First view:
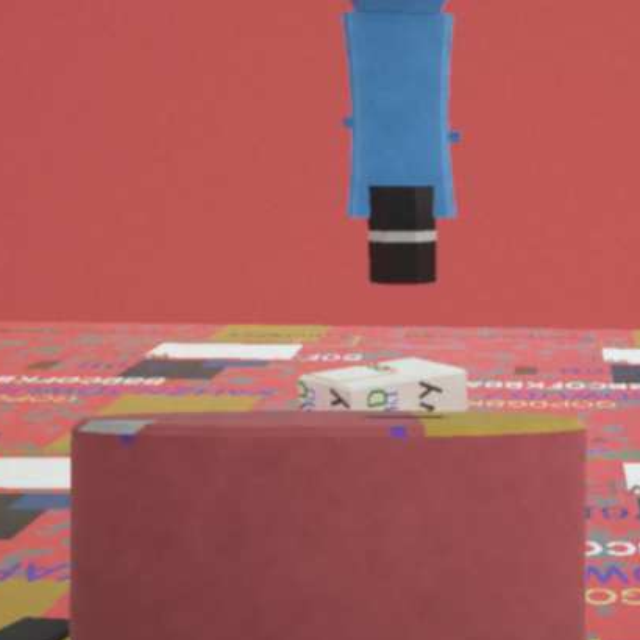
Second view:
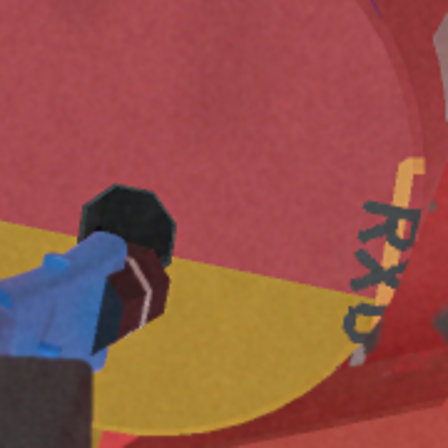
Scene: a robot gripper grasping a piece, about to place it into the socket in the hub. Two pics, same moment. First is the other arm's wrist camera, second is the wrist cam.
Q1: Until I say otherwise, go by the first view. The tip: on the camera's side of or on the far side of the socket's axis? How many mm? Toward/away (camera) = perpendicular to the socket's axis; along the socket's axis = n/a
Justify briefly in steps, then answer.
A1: The first view: tip at (403, 281), socket at (405, 417)
The second view: tip at (130, 284), socket at (126, 234)
Let g be the gap along the axis, d the offset away from the first view's camera, and s the offset to the right in the first view
s ≈ -0.3 mm
In the first view it looks 13.2 mm out along the axis: 1.0 g + 0.03 d = 13.2
In the second view it looks 2.8 mm across the axis (right is positive): 0.85 d + 0.53 s = 2.8
Solving: g = 13.1 mm, d = 3.5 mm
Answer: Far side, 3.5 mm
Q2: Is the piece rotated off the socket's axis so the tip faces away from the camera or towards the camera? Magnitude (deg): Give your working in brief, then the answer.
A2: If it were straight, the piece would be seen about 94° from end-on
It's seen about 84° from end-on
Its rear end leans 94 - 84 = 10° towards the camera, so its tip points away from the camera
Answer: Away, 10 deg
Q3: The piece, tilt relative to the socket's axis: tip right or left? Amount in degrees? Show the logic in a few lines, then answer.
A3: Tip at (403, 281)
20 mm back along its center line: (399, 70)
If it were straight, that would be at (404, 75)
The difference has a component of 5.2 px left
At about 10.58 px/mm, that's 5.2 / 10.58 = 0.5 mm
Its rear end leans asin(0.5 / 20) = 1° that way, so its tip points right
Answer: Right, 1 deg
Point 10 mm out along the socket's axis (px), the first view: (406, 311)
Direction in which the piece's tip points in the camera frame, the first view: [-0.01, 0.98, 0.18]
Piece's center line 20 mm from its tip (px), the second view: (13, 345)
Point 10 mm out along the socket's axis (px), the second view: (96, 266)
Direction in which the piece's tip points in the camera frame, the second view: [0.34, -0.02, 0.94]
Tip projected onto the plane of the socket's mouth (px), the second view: (167, 240)
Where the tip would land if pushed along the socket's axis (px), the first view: (402, 415)
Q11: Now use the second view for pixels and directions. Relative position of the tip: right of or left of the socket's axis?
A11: Right
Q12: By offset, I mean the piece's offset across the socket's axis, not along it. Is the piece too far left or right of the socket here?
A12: right
